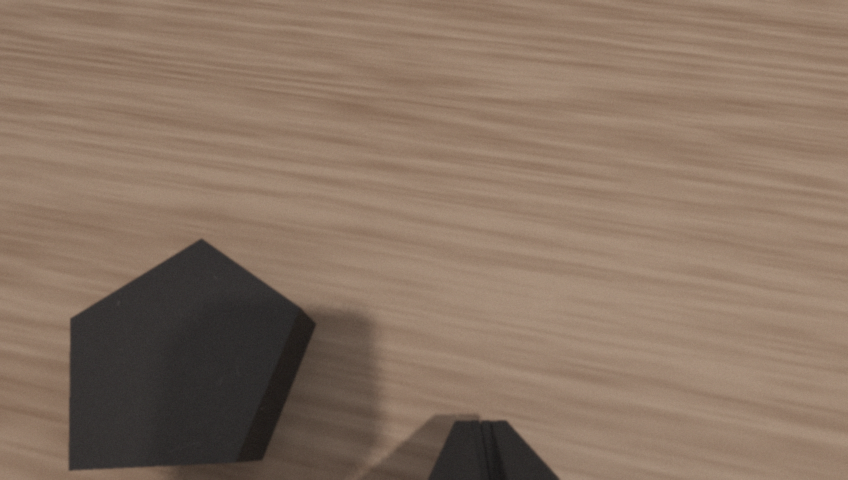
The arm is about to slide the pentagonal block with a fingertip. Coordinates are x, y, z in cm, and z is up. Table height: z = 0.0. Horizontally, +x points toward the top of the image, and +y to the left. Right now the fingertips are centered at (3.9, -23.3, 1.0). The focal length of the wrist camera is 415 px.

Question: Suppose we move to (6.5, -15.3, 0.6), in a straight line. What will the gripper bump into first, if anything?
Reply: The pentagonal block

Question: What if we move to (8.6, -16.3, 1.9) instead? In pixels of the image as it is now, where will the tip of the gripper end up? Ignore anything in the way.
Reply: (191, 234)

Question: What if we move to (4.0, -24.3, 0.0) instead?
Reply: (519, 441)

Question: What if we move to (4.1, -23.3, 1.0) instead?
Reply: (478, 433)
